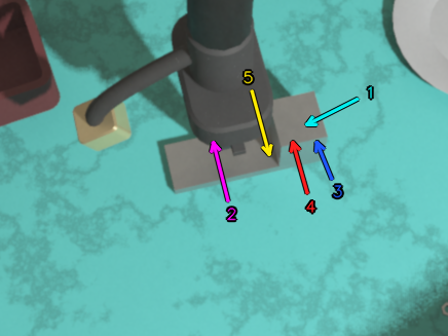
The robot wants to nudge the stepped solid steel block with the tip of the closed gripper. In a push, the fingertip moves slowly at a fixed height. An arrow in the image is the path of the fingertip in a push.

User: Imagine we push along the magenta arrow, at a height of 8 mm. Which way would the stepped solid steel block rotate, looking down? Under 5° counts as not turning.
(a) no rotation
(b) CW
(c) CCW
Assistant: b
